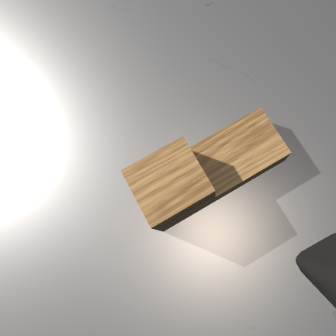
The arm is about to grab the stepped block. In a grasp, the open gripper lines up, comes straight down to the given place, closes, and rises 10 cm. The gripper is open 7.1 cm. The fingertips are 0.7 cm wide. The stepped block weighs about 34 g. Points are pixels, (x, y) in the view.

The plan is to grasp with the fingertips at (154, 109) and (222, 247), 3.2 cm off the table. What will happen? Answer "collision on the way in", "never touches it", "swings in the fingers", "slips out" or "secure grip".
secure grip
